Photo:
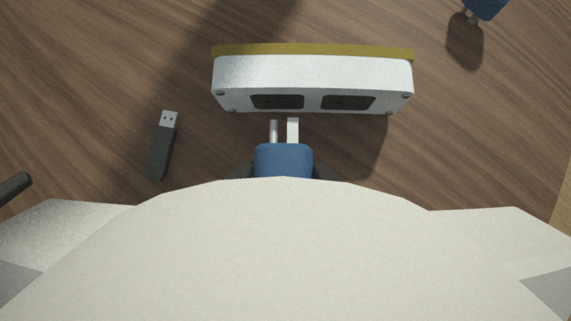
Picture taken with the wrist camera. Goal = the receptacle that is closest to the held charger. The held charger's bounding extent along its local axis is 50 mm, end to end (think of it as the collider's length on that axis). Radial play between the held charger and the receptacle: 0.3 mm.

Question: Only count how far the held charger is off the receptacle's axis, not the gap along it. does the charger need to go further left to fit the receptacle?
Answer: yes

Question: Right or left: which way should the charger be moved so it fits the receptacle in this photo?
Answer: left

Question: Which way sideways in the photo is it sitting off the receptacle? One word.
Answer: right
